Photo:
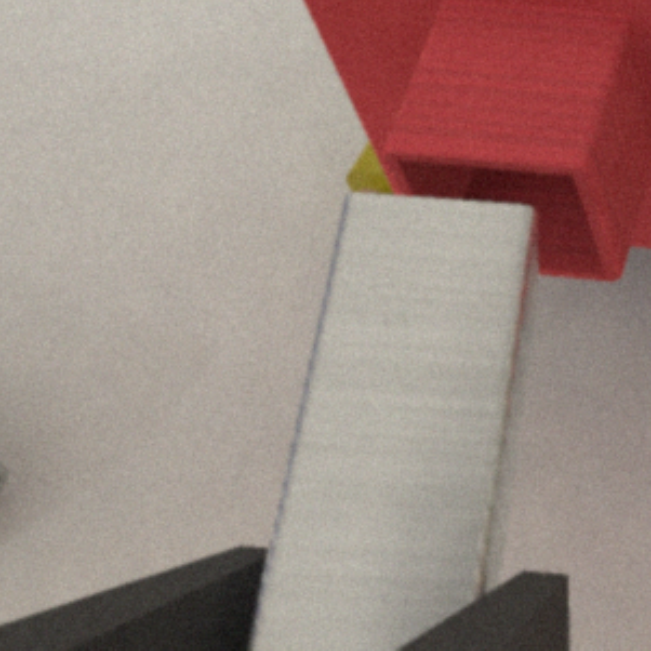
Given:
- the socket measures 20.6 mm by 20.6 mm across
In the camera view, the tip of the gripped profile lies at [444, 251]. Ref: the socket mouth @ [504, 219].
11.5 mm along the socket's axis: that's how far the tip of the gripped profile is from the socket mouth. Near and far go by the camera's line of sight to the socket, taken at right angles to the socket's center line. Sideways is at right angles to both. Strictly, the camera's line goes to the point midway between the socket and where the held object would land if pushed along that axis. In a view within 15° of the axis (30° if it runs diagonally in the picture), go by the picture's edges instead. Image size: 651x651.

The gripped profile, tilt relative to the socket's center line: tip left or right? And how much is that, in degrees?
Left, 8 degrees
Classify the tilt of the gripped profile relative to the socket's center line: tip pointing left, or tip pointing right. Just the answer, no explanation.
Left
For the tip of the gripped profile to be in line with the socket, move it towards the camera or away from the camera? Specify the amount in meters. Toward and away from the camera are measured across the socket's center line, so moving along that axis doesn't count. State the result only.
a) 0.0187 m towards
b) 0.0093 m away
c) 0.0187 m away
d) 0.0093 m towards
b
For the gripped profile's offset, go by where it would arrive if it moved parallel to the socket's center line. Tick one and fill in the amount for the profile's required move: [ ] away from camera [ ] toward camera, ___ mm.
Away from camera, 9.3 mm
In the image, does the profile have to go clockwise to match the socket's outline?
No.
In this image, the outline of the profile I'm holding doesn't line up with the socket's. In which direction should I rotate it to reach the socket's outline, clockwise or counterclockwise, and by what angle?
Counterclockwise, 12°.
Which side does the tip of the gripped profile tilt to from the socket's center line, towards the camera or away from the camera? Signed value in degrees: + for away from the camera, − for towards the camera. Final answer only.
+4
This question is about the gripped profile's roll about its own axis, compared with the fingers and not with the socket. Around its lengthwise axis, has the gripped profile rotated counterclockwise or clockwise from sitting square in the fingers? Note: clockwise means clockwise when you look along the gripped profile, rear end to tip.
Clockwise
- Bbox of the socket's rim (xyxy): [396, 159, 606, 275]
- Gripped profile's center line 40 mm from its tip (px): [384, 601]
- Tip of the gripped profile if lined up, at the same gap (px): [476, 303]
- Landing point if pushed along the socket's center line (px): [475, 165]
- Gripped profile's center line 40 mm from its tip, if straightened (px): [319, 599]
